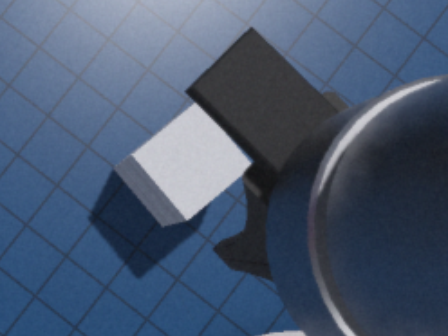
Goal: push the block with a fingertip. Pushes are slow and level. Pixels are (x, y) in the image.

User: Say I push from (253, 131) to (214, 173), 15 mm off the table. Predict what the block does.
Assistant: It slides, and turns clockwise by about 10° (seen from above).
